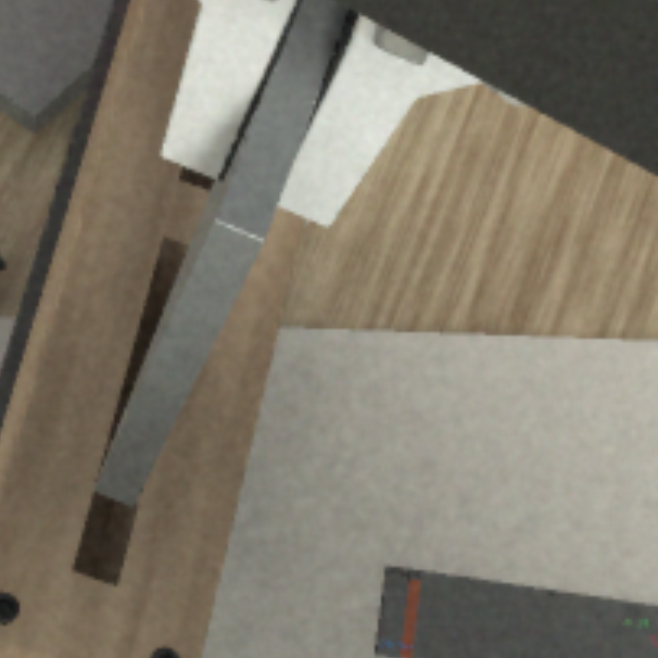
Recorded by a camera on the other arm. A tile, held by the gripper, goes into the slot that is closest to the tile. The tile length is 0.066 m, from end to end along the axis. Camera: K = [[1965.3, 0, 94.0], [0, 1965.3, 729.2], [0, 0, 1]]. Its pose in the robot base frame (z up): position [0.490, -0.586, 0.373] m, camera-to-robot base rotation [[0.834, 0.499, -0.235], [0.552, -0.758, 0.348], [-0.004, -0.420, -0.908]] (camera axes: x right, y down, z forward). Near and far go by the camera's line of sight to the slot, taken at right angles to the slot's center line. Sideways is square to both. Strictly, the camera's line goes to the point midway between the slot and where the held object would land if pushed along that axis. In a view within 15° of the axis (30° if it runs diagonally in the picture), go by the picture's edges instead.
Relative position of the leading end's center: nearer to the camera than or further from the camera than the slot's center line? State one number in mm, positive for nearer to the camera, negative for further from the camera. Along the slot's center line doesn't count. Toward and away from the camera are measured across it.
-7.0
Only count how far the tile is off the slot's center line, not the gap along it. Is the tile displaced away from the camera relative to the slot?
Yes
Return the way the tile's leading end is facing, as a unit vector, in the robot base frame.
[-0.21, -0.09, -0.97]
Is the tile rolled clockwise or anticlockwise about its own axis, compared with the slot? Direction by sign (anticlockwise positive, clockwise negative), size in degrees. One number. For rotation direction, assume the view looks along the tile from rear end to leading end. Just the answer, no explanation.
-5
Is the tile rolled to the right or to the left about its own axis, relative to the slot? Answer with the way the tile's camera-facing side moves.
left
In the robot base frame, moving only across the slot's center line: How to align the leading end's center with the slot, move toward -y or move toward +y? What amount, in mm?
6.8 mm -y
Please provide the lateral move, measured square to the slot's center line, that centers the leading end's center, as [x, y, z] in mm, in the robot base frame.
[1.6, -6.8, 0.3]
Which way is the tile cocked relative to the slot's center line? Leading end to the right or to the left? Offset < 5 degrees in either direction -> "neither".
neither
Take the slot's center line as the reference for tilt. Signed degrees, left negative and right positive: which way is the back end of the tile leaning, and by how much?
-3°
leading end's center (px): (176, 334)
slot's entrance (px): (141, 404)
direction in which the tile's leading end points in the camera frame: [-0.22, 0.37, 0.90]
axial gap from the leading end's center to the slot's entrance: 10.9 mm
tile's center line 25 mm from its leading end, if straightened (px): (227, 243)
